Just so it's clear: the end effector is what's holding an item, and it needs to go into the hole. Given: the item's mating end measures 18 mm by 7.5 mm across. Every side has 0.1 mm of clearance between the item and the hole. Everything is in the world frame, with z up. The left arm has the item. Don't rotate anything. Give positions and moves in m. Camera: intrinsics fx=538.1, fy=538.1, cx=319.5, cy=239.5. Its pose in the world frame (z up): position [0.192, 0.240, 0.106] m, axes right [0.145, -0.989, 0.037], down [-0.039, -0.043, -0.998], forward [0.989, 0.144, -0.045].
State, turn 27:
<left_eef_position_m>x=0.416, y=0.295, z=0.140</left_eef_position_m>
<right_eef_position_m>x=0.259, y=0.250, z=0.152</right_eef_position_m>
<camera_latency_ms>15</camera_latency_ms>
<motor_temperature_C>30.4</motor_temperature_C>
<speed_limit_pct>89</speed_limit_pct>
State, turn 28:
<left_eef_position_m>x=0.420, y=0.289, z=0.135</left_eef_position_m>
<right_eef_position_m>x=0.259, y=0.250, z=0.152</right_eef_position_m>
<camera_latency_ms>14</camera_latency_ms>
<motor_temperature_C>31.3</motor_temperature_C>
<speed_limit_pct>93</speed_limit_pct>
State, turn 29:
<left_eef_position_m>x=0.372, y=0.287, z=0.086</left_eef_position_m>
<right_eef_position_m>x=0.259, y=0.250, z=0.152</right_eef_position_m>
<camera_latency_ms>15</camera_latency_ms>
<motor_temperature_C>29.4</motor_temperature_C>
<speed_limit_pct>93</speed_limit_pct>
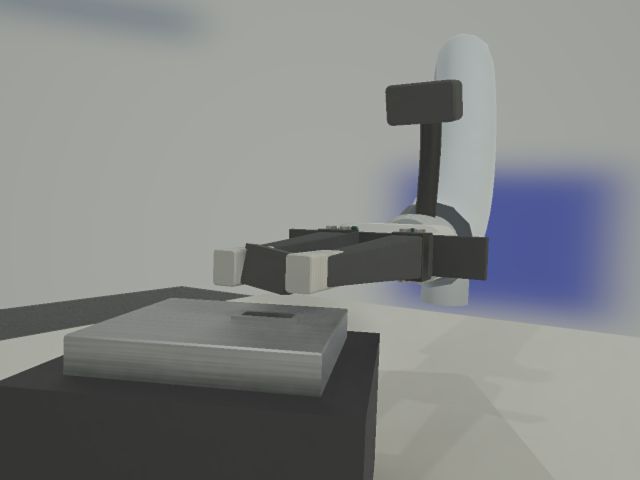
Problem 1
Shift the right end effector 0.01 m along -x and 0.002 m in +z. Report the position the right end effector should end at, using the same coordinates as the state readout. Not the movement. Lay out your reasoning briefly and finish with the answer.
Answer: Now at x=0.259, y=0.250, z=0.152
Move by x=-0.010, y=0.000, z=0.002
x: 0.259 - 0.010 = 0.249
y: 0.250 + 0.000 = 0.250
z: 0.152 + 0.002 = 0.154
So: x=0.249, y=0.250, z=0.154
